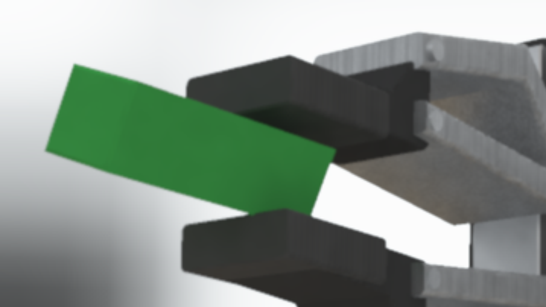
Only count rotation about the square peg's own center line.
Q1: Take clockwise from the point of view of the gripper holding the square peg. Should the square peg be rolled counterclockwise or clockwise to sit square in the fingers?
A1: clockwise
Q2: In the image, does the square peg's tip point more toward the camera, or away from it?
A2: toward
